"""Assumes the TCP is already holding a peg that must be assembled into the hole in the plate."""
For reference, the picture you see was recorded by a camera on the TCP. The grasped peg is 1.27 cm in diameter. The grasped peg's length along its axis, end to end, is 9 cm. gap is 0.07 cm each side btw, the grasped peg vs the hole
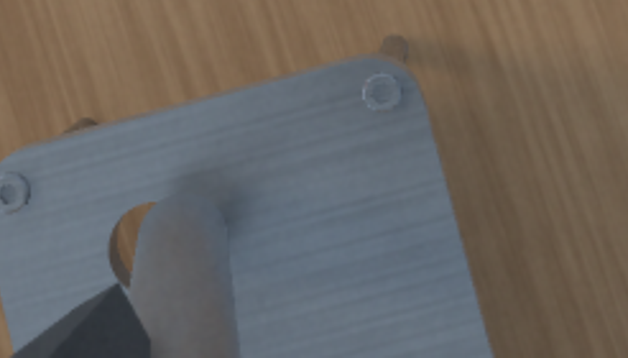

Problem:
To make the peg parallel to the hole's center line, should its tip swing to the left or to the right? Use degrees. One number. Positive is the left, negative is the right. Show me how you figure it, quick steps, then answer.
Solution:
Tip at [182, 238]
30 mm back along its center line: [181, 297]
If it were straight, that would be at [133, 312]
The difference has a component of 46.8 px to the right
At about 8.14 px/mm, that's 46.8 / 8.14 = 5.7 mm
Its tail end leans asin(5.7 / 30) = 11° that way, so its tip points to the left
So: -11

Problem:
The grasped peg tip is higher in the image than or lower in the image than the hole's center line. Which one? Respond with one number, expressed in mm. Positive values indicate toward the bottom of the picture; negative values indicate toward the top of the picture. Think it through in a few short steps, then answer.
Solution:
Tip at [182, 238], hole at [155, 250]
Gap along the axis ≈ 8.4 mm
Pushed straight in, it lands at [194, 221]
Its miss has a component of 29.1 px toward the top of the picture
Scale that way ≈ 6.82 px/mm
Offset = 29.1 / 6.82 = 4.3 mm
So: -4.3

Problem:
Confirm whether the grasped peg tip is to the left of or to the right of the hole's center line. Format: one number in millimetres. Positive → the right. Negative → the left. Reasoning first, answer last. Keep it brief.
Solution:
Tip at [182, 238], hole at [155, 250]
Gap along the axis ≈ 8.4 mm
Pushed straight in, it lands at [194, 221]
Its miss has a component of 38.6 px to the right
Scale that way ≈ 6.61 px/mm
Offset = 38.6 / 6.61 = 5.8 mm
So: +5.8

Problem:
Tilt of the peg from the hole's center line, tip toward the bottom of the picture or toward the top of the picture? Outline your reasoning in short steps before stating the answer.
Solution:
Tip at [182, 238]
30 mm back along its center line: [181, 297]
If it were straight, that would be at [133, 312]
The difference has a component of 14.4 px toward the top of the picture
At about 8.44 px/mm, that's 14.4 / 8.44 = 1.7 mm
Its tail end leans asin(1.7 / 30) = 3° that way, so its tip points toward the bottom of the picture
So: down

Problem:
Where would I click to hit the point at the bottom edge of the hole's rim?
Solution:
[154, 298]

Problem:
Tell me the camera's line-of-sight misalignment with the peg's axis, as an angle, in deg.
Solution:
13 degrees

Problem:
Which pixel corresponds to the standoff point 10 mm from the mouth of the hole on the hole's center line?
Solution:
[139, 272]
